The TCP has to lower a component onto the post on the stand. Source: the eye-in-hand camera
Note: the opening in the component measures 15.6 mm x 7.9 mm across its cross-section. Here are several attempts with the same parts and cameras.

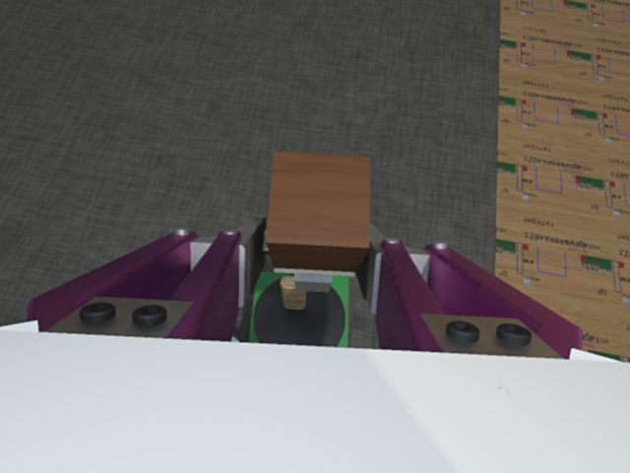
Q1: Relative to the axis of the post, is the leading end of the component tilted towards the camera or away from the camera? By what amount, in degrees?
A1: Away, 5°
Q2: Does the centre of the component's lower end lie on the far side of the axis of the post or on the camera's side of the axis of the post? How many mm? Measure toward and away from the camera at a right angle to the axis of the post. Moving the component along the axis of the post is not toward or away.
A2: 0 mm
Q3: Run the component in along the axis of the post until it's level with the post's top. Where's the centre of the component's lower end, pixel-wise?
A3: [312, 282]

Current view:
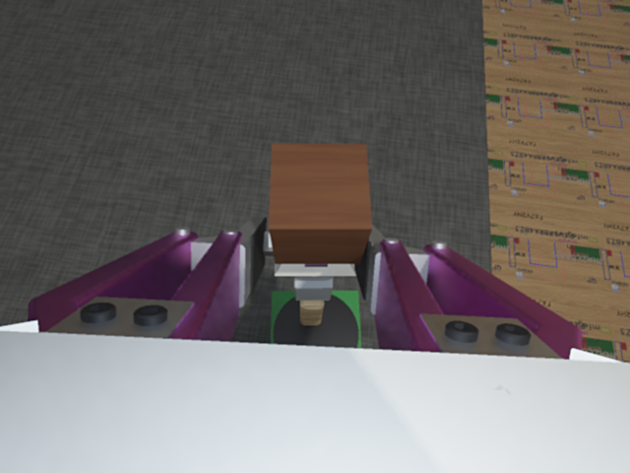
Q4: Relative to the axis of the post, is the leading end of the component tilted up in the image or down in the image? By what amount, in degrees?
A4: 0°
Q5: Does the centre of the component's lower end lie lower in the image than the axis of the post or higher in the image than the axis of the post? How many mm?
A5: 0 mm
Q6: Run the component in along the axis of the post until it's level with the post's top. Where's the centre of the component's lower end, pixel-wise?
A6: [311, 302]

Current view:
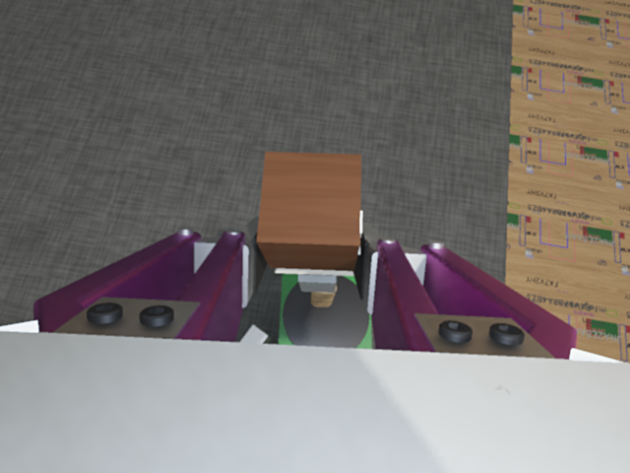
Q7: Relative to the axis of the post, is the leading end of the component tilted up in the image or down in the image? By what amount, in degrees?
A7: 0°
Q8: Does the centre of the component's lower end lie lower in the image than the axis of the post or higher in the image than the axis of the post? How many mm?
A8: Lower, 1 mm
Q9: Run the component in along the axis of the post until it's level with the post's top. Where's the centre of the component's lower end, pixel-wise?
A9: [317, 288]

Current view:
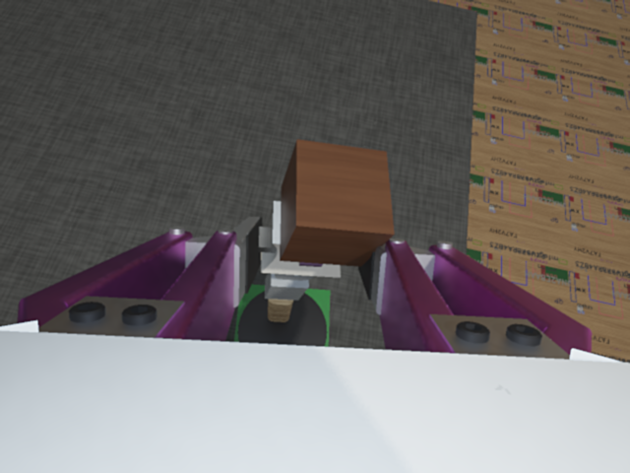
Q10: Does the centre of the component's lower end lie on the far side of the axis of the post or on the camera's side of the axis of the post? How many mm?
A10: 0 mm
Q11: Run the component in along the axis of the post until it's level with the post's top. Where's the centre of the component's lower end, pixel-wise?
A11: [281, 297]

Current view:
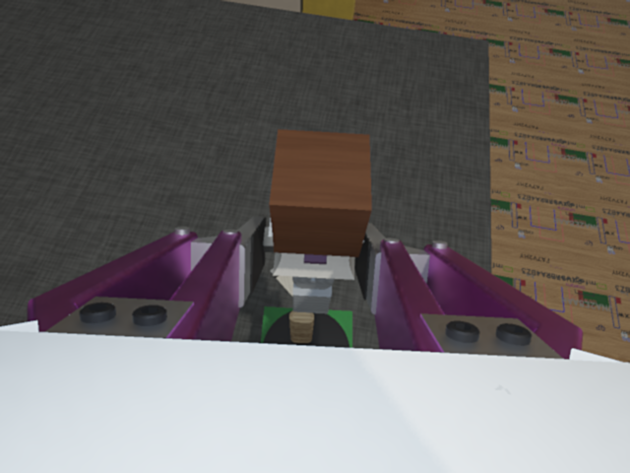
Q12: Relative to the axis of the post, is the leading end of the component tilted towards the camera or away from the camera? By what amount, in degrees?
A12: Towards, 1°
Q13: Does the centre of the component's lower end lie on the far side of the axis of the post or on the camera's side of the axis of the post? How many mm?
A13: Camera's side, 1 mm
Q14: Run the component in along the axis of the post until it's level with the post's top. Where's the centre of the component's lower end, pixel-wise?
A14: [310, 317]

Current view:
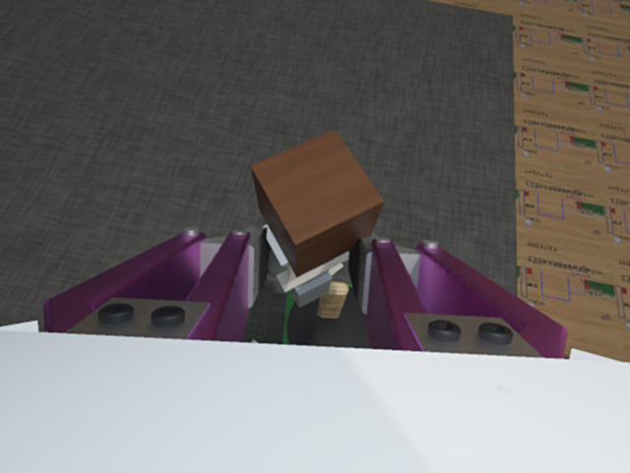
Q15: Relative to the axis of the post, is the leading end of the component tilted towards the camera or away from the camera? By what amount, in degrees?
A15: Away, 3°
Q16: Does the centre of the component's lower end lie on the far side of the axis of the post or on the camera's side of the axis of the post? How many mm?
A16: Camera's side, 6 mm
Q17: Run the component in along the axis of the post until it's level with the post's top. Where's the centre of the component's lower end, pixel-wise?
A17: [309, 291]

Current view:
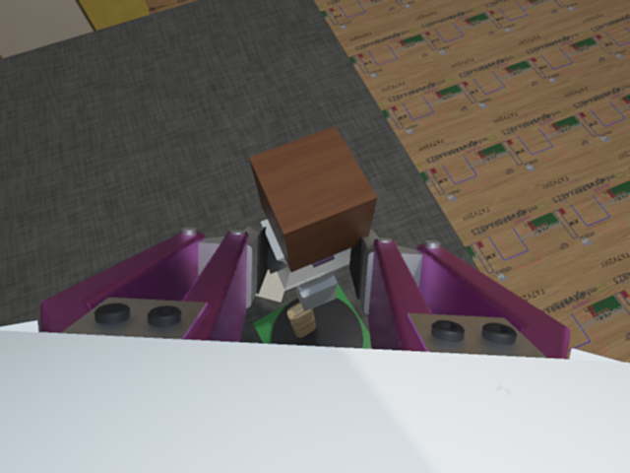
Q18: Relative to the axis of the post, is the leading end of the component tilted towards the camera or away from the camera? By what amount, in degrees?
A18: Towards, 1°
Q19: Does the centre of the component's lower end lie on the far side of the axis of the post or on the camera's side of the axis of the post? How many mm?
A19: Far side, 3 mm
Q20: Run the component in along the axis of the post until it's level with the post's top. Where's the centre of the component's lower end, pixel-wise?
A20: [316, 299]

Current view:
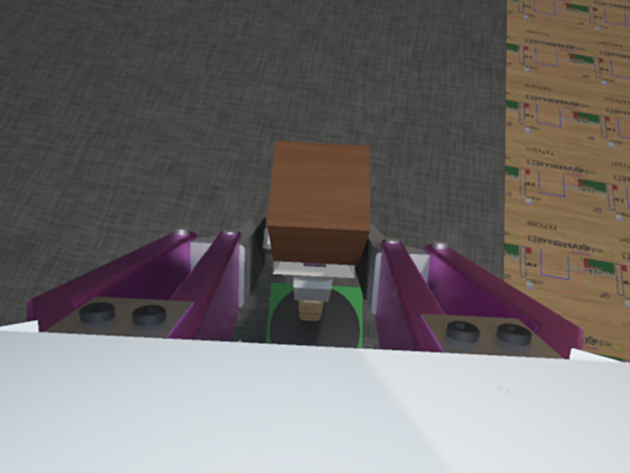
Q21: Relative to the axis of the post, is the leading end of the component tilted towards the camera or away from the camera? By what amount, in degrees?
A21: 0°
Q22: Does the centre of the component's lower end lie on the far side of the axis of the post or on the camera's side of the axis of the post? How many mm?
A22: 0 mm
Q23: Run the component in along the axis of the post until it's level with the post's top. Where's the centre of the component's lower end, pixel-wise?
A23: [311, 295]
